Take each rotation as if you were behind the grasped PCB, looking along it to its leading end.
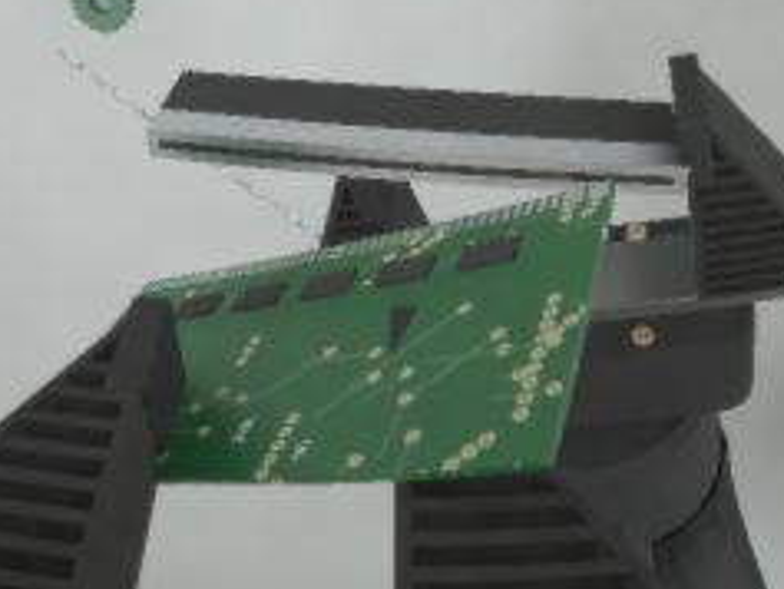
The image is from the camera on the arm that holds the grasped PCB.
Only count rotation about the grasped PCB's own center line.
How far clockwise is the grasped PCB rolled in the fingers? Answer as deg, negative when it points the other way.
-28
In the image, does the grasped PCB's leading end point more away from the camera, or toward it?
Away
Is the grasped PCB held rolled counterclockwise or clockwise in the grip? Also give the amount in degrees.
Counterclockwise, 28 degrees
